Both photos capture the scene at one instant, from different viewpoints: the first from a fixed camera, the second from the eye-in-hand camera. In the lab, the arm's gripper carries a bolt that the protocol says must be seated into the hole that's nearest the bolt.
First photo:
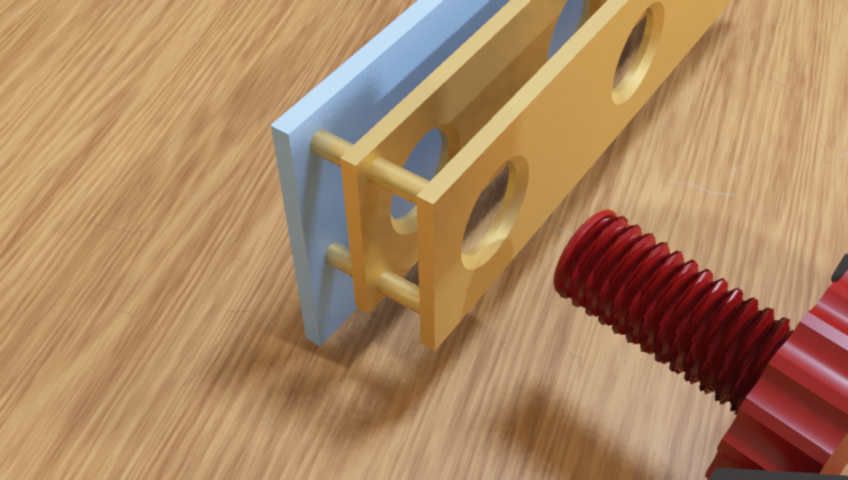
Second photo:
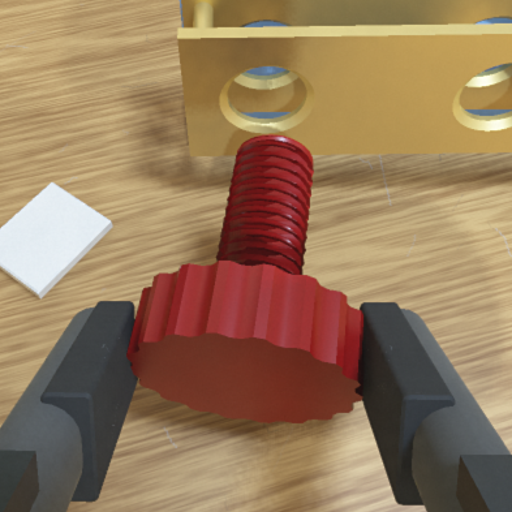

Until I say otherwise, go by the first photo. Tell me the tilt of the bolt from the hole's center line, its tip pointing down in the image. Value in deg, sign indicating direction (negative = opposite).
-7
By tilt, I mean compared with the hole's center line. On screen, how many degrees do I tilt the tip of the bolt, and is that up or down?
7°, down
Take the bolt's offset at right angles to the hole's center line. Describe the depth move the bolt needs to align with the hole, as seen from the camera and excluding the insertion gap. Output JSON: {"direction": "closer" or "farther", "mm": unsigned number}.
{"direction": "closer", "mm": 1}
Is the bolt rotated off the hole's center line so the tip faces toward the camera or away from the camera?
Away
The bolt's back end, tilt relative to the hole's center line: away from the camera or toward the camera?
Toward
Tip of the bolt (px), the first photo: (582, 250)
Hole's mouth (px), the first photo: (496, 213)
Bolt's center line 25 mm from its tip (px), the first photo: (691, 321)
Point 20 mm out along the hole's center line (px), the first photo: (583, 255)
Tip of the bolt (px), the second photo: (275, 158)
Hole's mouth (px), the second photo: (267, 101)
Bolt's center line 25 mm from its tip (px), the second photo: (262, 243)
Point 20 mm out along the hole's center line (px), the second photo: (269, 160)
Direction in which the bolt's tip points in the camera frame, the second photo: [0.15, -0.84, 0.53]
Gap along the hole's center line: 19 mm
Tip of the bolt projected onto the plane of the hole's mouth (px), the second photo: (272, 102)
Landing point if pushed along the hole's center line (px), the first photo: (499, 210)
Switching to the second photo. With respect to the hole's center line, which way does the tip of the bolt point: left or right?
Right
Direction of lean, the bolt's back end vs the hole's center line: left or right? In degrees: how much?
Left, 9°
